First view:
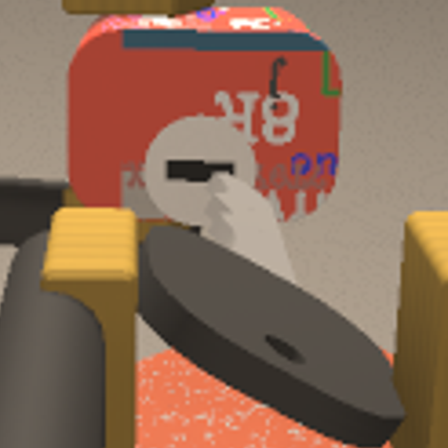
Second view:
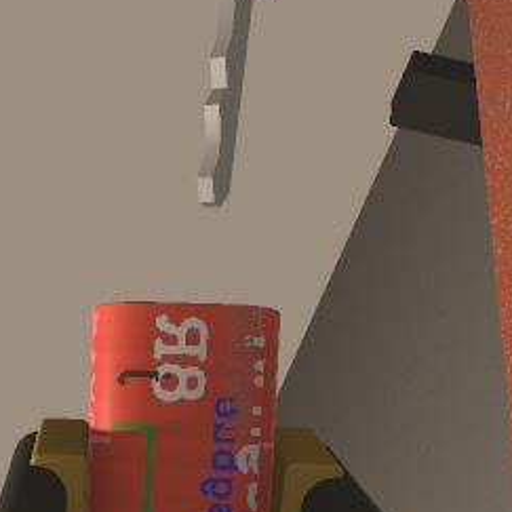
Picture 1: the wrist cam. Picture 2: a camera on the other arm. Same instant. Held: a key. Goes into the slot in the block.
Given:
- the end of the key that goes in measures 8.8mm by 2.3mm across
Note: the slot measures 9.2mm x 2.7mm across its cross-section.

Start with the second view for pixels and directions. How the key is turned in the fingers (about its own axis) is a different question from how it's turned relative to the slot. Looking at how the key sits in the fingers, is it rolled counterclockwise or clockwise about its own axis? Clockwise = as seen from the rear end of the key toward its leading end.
clockwise

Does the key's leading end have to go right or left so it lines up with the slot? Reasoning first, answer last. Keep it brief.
Leading end at [209, 204], slot at [217, 321]
Gap along the axis ≈ 17.9 mm
Pushed straight in, it lands at [204, 324]
Its miss has a component of 13.5 px left
Scale that way ≈ 6.71 px/mm
Offset = 13.5 / 6.71 = 2.0 mm
Final answer: right

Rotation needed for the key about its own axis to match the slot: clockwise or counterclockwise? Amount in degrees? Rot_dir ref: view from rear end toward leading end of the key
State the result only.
29° counterclockwise

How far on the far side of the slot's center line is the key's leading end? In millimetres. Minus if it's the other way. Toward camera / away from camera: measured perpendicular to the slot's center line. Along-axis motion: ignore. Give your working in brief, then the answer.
Leading end at [209, 204], slot at [217, 321]
Gap along the axis ≈ 17.9 mm
Pushed straight in, it lands at [204, 324]
Its miss has a component of 2.6 px farther from the camera
Scale that way ≈ 0.85 px/mm
Offset = 2.6 / 0.85 = 3.1 mm
Final answer: 3.1

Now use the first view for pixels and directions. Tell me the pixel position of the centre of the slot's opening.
[200, 171]

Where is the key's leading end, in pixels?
[232, 186]

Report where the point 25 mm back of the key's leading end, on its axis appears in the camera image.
[247, 253]

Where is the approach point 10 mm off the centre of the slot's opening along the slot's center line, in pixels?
[202, 186]

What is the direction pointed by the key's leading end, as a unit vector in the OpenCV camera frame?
[0.02, -0.34, 0.94]

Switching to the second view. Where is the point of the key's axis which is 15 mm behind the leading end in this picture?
[221, 104]

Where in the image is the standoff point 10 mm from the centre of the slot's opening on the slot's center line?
[221, 253]

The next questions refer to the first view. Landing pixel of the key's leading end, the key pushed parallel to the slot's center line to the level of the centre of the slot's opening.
[225, 159]
